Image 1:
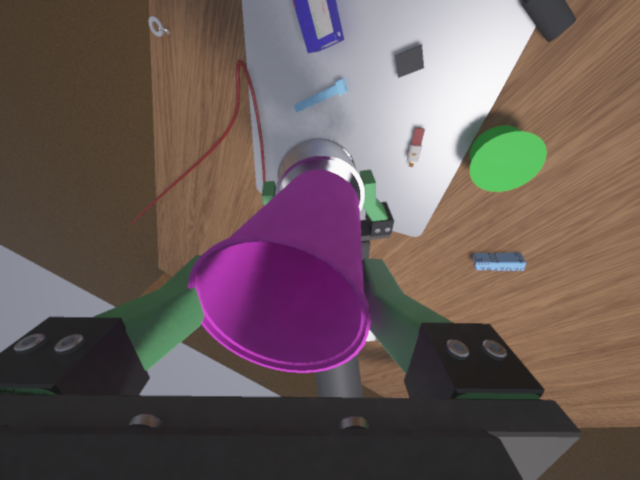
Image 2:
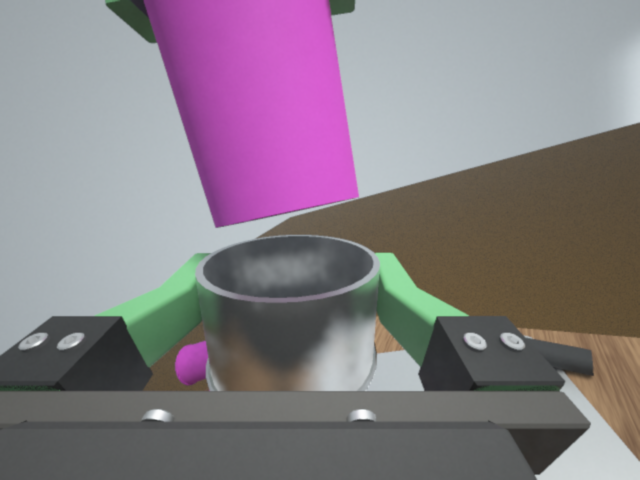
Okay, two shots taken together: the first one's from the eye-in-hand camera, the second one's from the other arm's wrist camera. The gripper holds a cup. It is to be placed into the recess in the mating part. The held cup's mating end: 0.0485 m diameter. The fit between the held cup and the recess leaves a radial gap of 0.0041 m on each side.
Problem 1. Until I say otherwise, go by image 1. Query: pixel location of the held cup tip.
[320, 208]

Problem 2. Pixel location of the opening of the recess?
[320, 200]

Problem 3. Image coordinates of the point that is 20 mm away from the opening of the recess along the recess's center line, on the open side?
[322, 216]

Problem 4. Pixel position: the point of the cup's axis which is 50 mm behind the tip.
[302, 252]

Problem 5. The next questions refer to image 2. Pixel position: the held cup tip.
[289, 212]

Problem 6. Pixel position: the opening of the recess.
[291, 256]

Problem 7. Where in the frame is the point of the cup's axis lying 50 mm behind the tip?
[253, 58]

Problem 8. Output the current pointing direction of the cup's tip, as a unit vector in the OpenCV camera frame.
[0.21, 0.97, 0.13]

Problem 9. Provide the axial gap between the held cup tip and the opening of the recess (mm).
15.4 mm

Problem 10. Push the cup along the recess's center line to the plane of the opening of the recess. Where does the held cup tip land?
[291, 254]

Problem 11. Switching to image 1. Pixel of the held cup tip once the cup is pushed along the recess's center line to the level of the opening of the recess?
[318, 197]

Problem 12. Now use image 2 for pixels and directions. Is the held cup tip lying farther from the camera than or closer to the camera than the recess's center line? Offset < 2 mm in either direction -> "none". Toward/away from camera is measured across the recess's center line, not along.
Farther

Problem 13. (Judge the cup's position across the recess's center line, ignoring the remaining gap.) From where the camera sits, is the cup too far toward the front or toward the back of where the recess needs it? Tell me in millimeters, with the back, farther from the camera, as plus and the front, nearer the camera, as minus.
+2.7 mm

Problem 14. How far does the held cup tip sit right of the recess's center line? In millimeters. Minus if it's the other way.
-0.2

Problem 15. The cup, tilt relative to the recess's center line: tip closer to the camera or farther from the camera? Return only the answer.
Closer
